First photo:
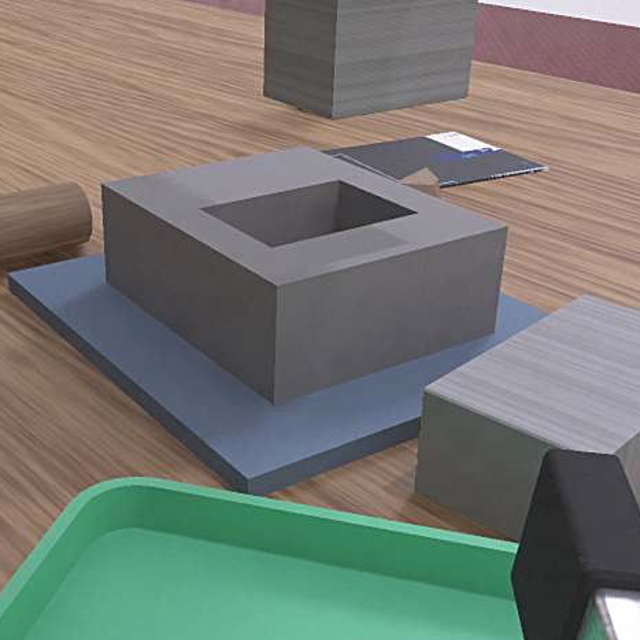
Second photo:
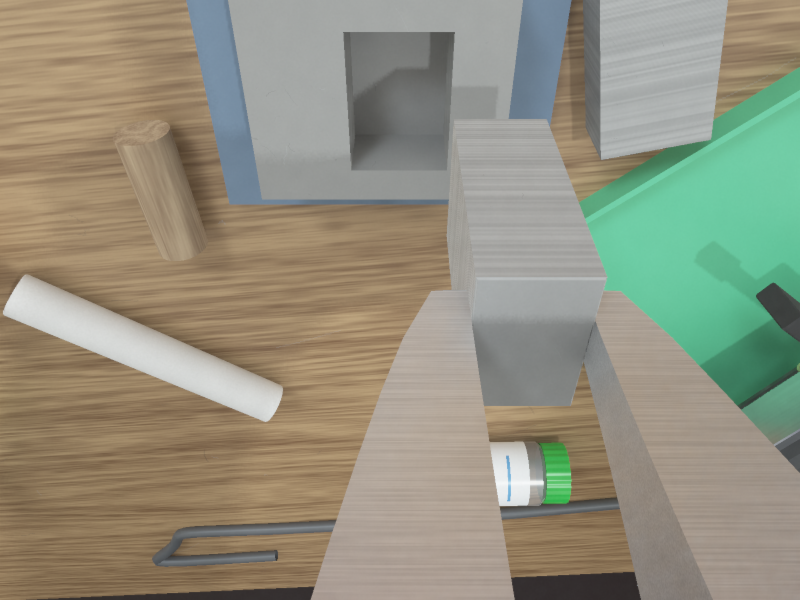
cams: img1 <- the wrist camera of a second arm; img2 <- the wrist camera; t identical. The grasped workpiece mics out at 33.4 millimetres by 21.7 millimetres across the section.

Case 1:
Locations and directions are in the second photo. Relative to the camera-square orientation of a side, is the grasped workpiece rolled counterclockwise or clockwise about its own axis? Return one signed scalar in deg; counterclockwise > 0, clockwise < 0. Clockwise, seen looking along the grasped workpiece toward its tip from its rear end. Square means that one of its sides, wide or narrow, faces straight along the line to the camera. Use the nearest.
-16

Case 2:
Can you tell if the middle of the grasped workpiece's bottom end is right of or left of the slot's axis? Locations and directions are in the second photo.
right

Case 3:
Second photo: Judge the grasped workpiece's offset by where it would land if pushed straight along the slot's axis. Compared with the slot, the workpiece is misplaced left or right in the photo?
Right

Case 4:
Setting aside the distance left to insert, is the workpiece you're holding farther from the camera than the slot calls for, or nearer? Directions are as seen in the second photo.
Farther

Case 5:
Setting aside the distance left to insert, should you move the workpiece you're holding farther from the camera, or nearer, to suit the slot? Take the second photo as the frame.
Nearer
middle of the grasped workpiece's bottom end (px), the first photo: x=365, y=97
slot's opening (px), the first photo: x=308, y=210
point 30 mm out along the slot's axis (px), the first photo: x=313, y=78
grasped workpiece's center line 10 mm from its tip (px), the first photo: x=368, y=45
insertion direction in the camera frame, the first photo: [-0.01, 0.90, 0.44]
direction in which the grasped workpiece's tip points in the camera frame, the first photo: [-0.01, 0.90, 0.44]
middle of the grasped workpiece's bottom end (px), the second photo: x=492, y=180
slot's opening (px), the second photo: x=399, y=106
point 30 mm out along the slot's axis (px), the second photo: x=398, y=159
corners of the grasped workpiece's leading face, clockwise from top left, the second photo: x=453, y=118, x=546, y=118, x=527, y=234, x=446, y=234
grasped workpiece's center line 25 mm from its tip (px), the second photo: x=505, y=239
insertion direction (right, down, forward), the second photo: [0.00, -0.67, 0.75]
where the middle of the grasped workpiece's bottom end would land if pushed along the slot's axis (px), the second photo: x=481, y=124
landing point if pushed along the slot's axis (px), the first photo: x=356, y=247
